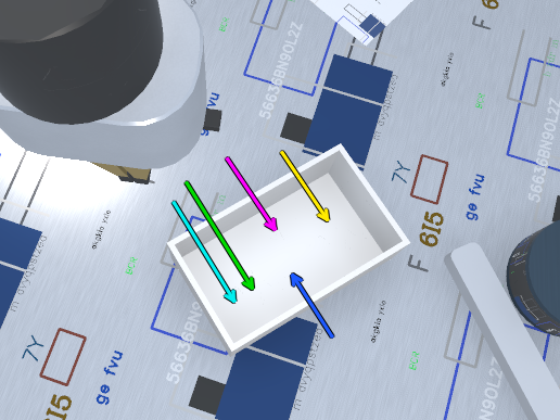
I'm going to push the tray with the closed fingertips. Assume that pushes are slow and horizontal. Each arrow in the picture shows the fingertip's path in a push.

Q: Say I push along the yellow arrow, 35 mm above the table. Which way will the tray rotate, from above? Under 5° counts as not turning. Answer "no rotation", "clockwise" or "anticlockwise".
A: clockwise
